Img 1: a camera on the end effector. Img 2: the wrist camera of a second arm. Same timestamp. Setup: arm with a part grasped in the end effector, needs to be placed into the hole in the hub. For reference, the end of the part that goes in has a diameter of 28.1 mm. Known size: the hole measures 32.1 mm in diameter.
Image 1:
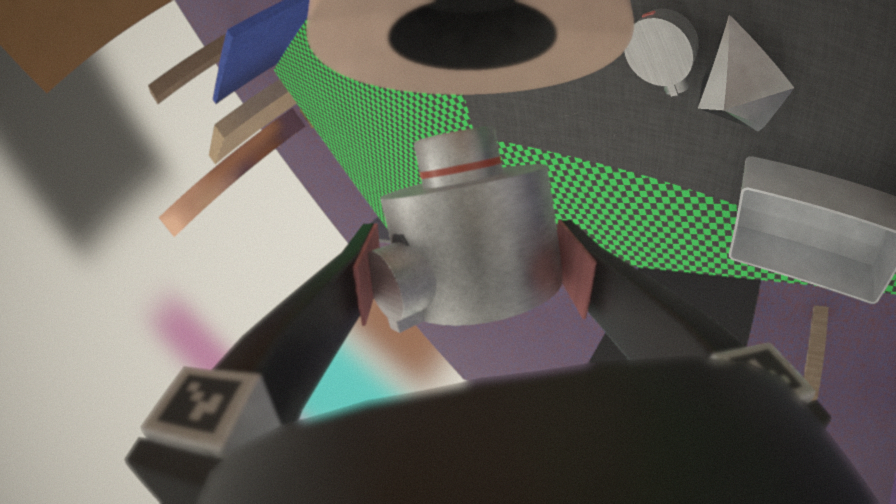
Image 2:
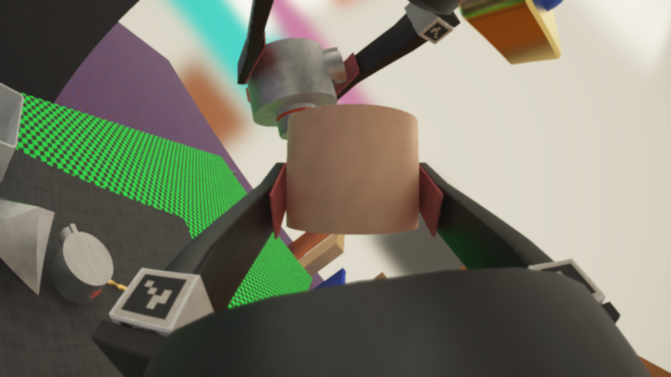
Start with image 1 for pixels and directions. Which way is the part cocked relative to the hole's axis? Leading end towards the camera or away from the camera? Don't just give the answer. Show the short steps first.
If it were straight, the part would be seen about 77° from end-on
It's seen about 87° from end-on
Its rear end leans 87 - 77 = 10° away from the camera, so its leading end points towards the camera
Answer: Towards
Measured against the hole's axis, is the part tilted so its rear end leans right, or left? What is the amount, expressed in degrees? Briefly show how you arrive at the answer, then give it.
Leading end at (453, 133)
50 mm back along its center line: (481, 271)
If it were straight, that would be at (456, 280)
The difference has a component of 24.9 px right
At about 2.84 px/mm, that's 24.9 / 2.84 = 8.8 mm
Its rear end leans asin(8.8 / 50) = 10° that way, so its leading end points left
Answer: Right, 10°
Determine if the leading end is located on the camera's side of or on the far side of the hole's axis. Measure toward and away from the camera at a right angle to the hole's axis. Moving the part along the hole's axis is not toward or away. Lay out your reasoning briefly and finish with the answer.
Image 1: leading end at (453, 133), hole at (472, 40)
Image 2: leading end at (300, 133), hole at (355, 122)
Let g be the gap along the axis, d the offset away from image 1's camera, and s the offset to the right in image 1
s ≈ -5.2 mm
In image 1 it looks 31.7 mm out along the axis: 0.89 g + 0.45 d + 0.02 s = 31.7
In image 2 it looks -6.9 mm out along the axis: 0.97 g - 0.18 d + 0.16 s = -6.9
Solving: g = 5.0 mm, d = 60.8 mm
Answer: Far side
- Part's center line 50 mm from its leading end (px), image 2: (286, 68)
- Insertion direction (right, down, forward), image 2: [-0.01, 1.00, -0.01]
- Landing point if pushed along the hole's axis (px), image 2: (300, 141)
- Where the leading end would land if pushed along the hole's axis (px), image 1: (453, 119)
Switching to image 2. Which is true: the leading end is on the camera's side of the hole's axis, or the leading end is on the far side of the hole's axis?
Far side
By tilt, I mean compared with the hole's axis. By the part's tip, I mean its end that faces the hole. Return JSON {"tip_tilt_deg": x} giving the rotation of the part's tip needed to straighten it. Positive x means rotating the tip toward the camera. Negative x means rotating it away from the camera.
{"tip_tilt_deg": -3}
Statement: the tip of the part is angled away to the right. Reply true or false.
true
